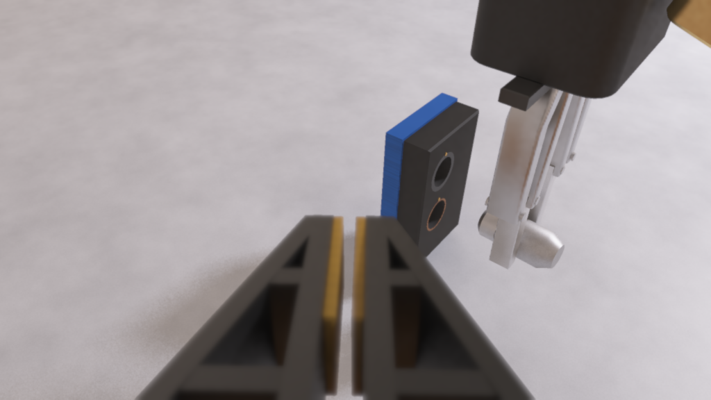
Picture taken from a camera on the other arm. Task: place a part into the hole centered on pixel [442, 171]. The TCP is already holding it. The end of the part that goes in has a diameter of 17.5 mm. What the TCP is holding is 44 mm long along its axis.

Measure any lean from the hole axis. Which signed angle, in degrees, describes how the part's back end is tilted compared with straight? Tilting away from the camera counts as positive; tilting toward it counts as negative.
-4°
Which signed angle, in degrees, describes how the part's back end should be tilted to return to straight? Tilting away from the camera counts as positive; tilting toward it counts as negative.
+4°
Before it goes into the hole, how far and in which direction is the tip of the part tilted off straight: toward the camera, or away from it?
4° away from the camera
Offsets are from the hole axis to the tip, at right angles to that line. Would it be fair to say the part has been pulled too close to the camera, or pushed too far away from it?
pushed
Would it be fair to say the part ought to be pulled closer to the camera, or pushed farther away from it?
pulled
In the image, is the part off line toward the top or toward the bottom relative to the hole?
Toward the bottom
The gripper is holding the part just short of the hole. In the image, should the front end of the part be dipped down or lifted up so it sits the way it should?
down
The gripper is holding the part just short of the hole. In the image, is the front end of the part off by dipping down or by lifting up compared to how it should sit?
up
